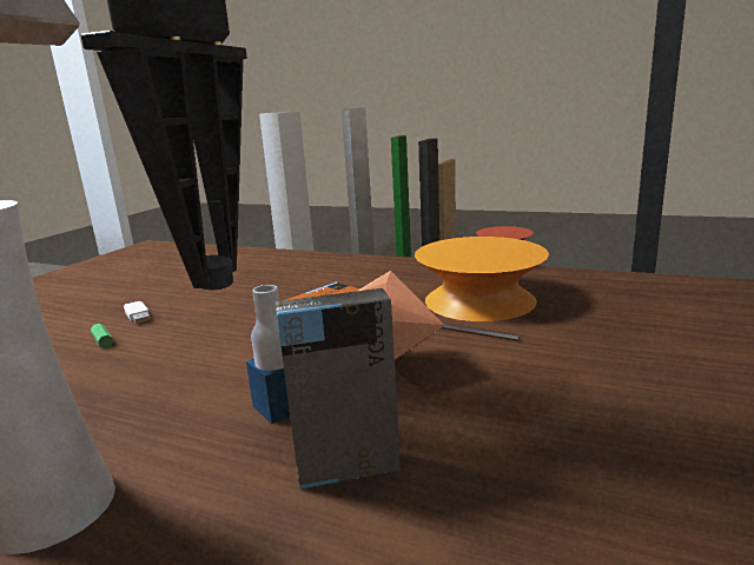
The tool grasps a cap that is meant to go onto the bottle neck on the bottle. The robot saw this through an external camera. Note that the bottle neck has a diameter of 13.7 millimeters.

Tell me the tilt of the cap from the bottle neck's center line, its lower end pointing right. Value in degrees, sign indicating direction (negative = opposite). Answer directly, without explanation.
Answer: -4
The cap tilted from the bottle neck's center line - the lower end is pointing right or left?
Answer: left
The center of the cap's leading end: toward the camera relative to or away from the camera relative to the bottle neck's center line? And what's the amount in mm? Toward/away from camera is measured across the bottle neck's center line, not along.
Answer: away, 19 mm
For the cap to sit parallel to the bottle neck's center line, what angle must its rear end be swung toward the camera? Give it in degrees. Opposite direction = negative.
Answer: -7
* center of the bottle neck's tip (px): (264, 288)
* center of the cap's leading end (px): (214, 282)
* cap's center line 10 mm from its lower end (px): (213, 266)
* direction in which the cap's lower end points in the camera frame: [-0.05, 0.91, 0.42]
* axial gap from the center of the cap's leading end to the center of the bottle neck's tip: 2 mm
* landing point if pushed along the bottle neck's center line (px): (215, 285)
